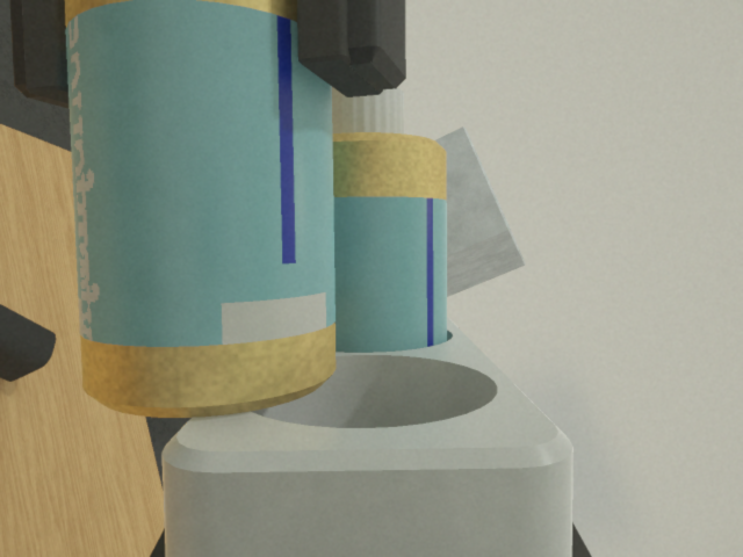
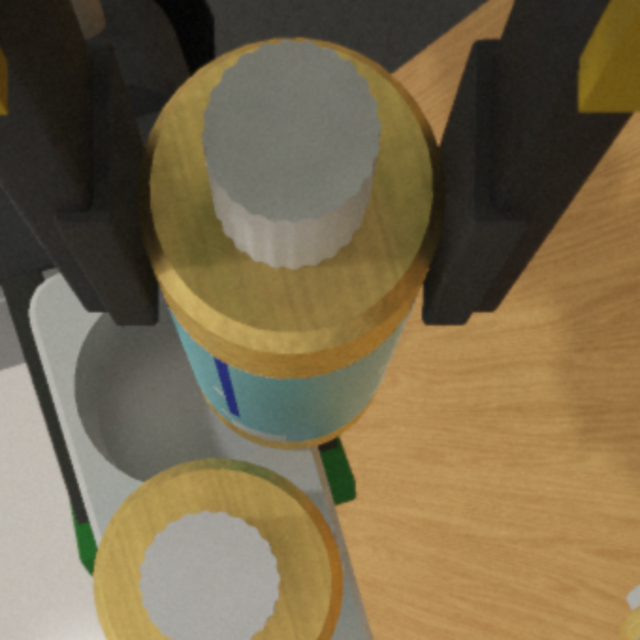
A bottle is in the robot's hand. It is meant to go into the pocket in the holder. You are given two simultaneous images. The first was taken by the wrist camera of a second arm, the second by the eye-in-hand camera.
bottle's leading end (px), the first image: (217, 382)
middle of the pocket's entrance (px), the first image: (365, 383)
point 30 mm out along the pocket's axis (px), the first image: (363, 196)
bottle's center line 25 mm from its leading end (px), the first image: (212, 229)
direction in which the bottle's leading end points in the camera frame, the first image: [0.01, 1.00, 0.07]
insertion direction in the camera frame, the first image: [0.01, 1.00, 0.07]
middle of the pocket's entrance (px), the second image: (175, 385)
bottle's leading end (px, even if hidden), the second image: (289, 355)
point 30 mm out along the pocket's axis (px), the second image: (150, 336)
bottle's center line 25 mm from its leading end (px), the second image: (290, 311)
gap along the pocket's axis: 0.1 mm
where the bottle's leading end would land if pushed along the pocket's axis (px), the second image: (289, 356)
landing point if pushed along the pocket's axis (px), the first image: (217, 383)
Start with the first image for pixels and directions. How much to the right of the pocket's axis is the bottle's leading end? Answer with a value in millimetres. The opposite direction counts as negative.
-23.9
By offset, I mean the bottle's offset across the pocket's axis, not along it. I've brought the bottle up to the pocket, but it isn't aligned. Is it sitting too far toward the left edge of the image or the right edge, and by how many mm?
The left edge, 23.9 mm
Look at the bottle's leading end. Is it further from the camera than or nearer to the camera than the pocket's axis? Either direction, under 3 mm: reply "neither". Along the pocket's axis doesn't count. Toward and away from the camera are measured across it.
further
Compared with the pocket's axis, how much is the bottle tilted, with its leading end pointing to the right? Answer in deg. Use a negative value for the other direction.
0
